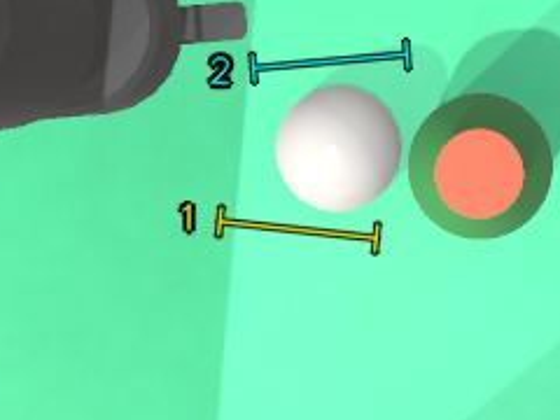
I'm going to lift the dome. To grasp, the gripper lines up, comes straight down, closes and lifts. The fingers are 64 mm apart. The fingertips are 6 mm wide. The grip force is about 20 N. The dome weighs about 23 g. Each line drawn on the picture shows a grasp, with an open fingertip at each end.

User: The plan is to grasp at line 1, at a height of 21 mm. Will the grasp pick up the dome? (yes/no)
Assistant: no
